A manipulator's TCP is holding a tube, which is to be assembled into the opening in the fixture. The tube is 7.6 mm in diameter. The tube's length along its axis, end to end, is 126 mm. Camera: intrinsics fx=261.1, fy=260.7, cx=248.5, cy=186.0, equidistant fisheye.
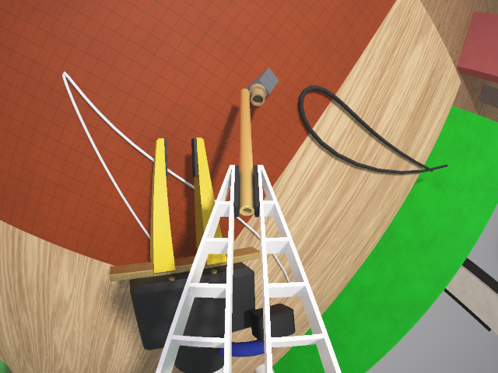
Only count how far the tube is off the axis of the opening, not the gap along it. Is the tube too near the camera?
Yes
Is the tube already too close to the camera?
Yes
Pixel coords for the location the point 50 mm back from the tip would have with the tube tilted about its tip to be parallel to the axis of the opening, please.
(244, 122)
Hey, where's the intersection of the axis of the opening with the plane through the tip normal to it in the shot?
(257, 99)
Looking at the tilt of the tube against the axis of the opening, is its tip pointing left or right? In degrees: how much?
Left, 0.6°
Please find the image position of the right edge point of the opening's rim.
(263, 99)
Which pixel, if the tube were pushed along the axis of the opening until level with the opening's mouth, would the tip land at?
(244, 92)
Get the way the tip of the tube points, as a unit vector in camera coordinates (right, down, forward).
[-0.02, -0.72, 0.69]
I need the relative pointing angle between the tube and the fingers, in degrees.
1.1°
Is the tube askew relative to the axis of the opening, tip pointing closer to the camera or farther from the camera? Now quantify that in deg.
Closer, 0.9°
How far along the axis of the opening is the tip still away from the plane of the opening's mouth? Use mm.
0.2 mm
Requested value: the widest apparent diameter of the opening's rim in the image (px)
10 px
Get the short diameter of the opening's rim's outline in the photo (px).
9 px
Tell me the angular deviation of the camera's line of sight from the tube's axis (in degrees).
25.4°
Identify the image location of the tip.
(244, 92)
